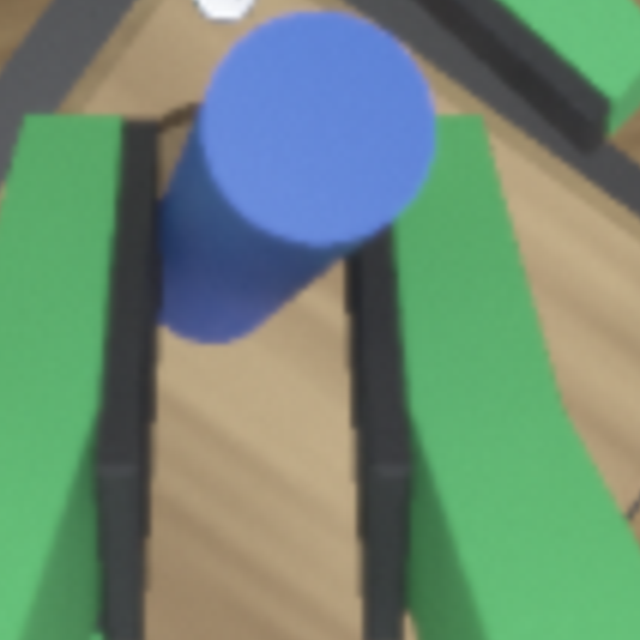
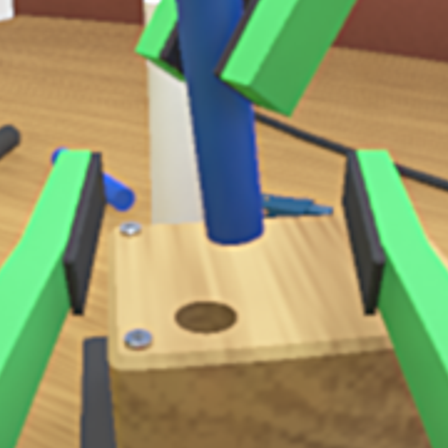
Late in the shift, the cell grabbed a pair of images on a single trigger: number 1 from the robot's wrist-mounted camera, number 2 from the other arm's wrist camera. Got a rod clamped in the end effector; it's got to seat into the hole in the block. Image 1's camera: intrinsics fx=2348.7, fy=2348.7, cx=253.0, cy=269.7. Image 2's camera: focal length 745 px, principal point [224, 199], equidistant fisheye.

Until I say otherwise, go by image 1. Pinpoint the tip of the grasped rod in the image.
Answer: [211, 271]
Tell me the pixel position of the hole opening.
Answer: [205, 176]
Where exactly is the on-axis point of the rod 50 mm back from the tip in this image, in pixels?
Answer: [280, 178]
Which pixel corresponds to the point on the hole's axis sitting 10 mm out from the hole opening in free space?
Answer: [208, 172]
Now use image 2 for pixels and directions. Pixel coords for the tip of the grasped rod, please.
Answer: [235, 232]
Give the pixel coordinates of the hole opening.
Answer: [206, 316]
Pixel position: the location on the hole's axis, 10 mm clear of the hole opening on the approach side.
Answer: [205, 270]
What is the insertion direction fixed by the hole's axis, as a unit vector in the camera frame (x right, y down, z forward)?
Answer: [-0.01, 0.92, 0.38]
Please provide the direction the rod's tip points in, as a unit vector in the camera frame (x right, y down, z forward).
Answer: [0.11, 0.90, 0.42]
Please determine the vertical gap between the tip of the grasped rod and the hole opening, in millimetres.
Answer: 15 mm
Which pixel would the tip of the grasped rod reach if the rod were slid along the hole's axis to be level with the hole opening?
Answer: [234, 302]
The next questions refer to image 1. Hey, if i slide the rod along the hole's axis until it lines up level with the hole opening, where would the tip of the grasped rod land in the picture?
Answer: [206, 269]
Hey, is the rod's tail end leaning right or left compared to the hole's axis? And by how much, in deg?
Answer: Right, 3°
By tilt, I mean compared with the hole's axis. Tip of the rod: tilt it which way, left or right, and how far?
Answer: 3° to the right
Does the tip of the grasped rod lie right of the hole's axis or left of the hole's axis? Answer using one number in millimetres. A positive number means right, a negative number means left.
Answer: 0
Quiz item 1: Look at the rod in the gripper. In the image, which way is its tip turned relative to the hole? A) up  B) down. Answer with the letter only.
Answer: B
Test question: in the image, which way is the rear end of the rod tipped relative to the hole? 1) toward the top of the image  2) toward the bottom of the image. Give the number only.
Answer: 1
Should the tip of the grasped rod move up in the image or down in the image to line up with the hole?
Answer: Up
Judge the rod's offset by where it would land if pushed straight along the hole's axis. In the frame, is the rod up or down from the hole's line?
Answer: It's down from the line in the frame.
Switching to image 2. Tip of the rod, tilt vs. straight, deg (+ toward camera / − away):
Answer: -2°
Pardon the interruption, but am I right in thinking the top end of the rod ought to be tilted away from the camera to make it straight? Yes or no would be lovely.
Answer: Yes
